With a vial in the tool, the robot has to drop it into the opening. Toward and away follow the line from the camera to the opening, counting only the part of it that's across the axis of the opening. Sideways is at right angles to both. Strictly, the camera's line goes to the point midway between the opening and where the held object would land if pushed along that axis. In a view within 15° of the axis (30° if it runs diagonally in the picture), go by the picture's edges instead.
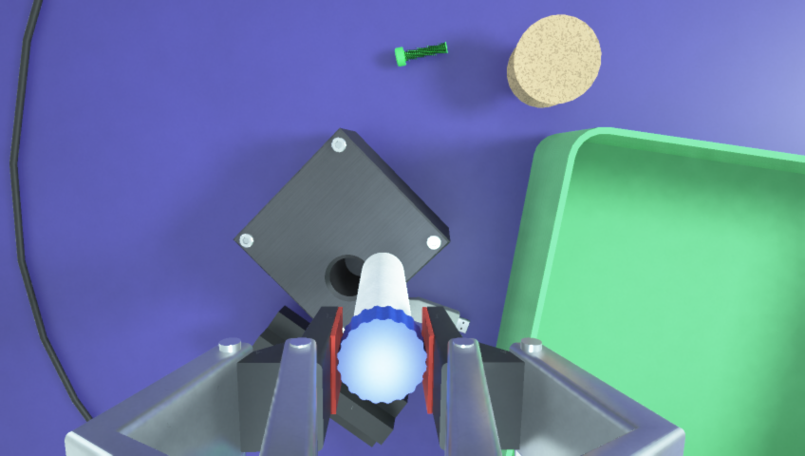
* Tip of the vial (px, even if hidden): [382, 272]
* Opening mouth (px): [348, 278]
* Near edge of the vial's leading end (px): [392, 256]
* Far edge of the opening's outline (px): [338, 294]
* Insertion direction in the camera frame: [0.08, -0.17, 0.98]
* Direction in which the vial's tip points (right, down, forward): [-0.03, -0.17, 0.98]
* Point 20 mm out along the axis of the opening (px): [340, 289]
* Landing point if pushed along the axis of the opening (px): [386, 263]
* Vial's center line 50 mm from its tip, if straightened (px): [365, 308]

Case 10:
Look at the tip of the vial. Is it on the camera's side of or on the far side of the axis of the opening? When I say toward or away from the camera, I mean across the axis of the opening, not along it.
Camera's side
